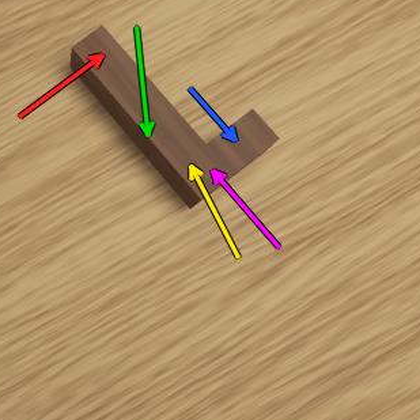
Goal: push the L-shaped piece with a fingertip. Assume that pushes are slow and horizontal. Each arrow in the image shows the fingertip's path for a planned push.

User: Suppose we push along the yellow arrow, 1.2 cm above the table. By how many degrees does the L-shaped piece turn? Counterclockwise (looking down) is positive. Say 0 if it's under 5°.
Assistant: 0
